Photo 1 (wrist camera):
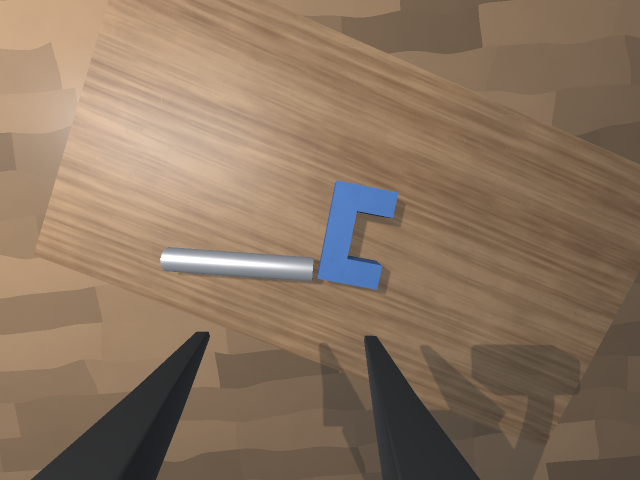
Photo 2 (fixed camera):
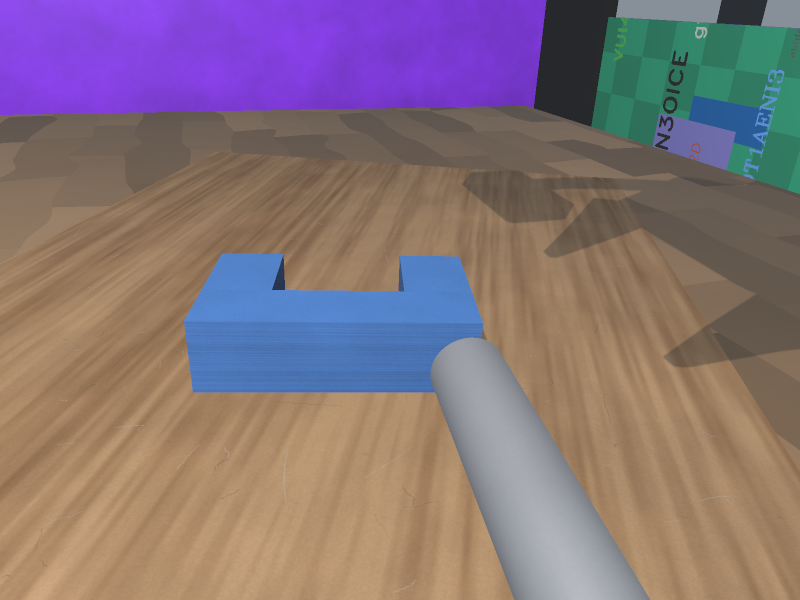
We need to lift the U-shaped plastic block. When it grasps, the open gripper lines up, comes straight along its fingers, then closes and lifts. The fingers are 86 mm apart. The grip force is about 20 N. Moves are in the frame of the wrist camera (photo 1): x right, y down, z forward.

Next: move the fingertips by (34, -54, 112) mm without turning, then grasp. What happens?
It's held firmly, and lifts cleanly.

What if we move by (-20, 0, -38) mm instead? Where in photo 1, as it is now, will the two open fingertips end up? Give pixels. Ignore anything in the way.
(117, 369) and (331, 374)

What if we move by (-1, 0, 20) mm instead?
(221, 321) and (356, 325)

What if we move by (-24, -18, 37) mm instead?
(198, 288) and (320, 291)

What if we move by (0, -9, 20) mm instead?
(223, 308) and (358, 311)

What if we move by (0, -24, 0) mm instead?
(209, 289) and (364, 293)

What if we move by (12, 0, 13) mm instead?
(239, 325) and (380, 329)

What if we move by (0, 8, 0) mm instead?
(209, 348) and (364, 351)

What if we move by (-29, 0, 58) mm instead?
(205, 306) and (315, 309)
